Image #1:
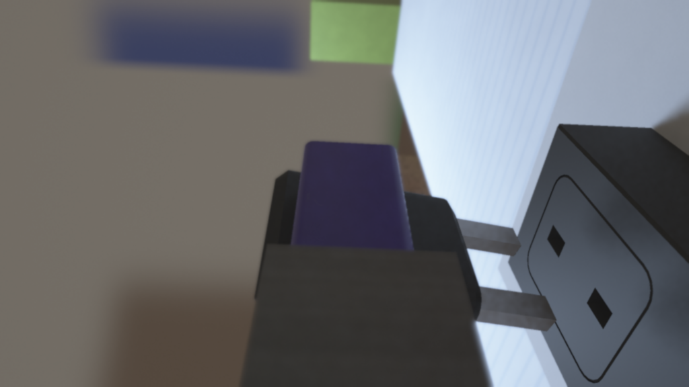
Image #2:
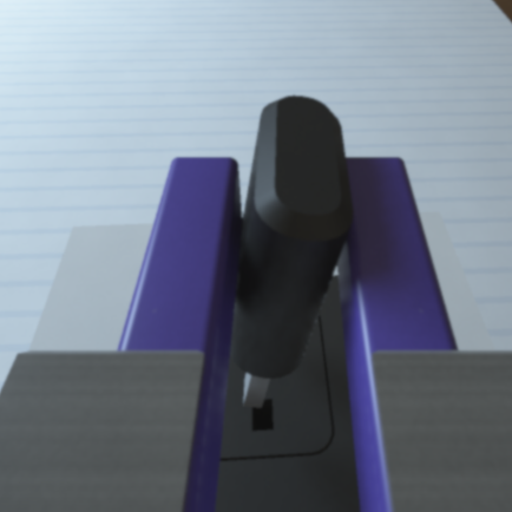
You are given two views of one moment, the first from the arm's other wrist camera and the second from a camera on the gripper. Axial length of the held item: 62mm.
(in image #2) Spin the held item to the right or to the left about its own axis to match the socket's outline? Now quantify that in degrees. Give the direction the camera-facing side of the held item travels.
right, 3°
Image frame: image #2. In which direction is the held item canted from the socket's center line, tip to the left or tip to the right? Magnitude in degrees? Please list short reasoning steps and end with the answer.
Tip at (255, 348)
50 mm back along its center line: (292, 198)
If it were straight, that would be at (244, 196)
The difference has a component of 48.1 px to the right
At about 5.57 px/mm, that's 48.1 / 5.57 = 8.6 mm
Its tail end leans asin(8.6 / 50) = 10° that way, so its tip points to the left
Final answer: left, 10°
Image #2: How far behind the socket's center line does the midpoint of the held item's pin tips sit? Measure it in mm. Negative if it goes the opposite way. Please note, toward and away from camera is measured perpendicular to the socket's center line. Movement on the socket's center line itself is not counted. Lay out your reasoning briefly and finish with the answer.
Image #2: tip at (255, 348), socket at (261, 370)
Image #1: tip at (530, 275), socket at (575, 271)
Let g be the gap along the axis, d the offset away from image #2's camera, and s the offset to the right in image #2
s ≈ -1.2 mm
In image #2 it looks 4.9 mm out along the axis: 0.48 g + 0.88 d + 0.01 s = 4.9
In image #1 it looks 9.5 mm out along the axis: 0.86 g + 0.39 d - 0.34 s = 9.5
Solving: g = 10.7 mm, d = -0.2 mm
Final answer: -0.2
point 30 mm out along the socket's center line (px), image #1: (449, 268)
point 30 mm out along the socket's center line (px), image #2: (257, 298)
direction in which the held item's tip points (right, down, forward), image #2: [-0.17, 0.77, 0.62]
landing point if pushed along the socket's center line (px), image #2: (256, 371)
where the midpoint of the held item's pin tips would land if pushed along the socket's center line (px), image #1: (574, 276)
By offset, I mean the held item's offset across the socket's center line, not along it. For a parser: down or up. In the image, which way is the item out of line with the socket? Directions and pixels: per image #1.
down
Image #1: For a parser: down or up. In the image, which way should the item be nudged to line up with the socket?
up
